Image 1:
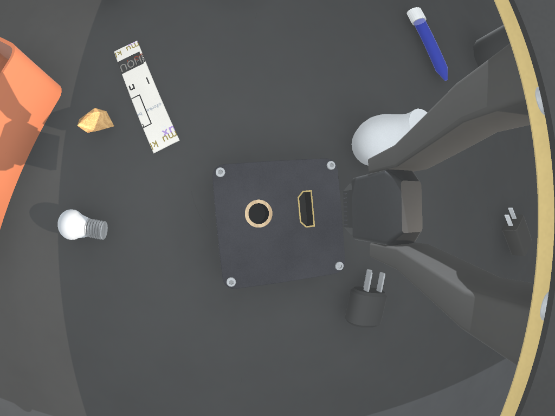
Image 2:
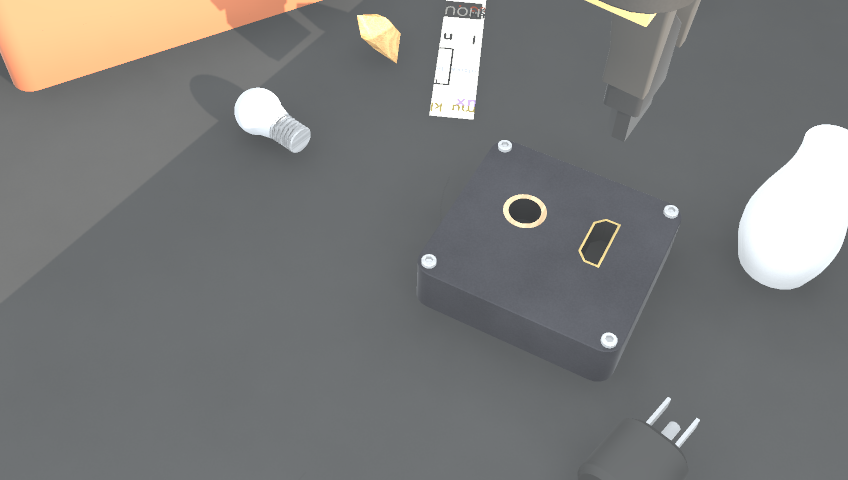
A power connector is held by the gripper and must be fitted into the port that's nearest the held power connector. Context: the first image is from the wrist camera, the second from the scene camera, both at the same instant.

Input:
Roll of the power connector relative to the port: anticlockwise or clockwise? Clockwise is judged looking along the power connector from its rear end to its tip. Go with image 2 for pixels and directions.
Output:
clockwise
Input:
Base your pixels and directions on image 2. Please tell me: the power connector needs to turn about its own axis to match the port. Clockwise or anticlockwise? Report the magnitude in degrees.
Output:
4° anticlockwise
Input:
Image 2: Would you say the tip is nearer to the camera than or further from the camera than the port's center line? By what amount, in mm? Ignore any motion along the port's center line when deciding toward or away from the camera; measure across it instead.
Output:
0.2 mm further
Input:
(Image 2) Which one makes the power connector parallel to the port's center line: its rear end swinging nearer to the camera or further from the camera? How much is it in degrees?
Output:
1° nearer
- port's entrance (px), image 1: (306, 209)
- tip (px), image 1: (351, 209)
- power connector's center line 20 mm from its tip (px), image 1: (373, 208)
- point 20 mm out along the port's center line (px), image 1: (316, 208)
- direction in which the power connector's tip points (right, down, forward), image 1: [-0.21, 0.03, 0.98]
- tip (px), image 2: (627, 118)
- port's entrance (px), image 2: (598, 241)
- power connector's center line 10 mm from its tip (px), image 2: (632, 98)
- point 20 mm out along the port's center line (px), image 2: (606, 210)
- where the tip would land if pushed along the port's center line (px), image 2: (594, 239)
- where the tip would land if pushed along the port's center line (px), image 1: (304, 209)
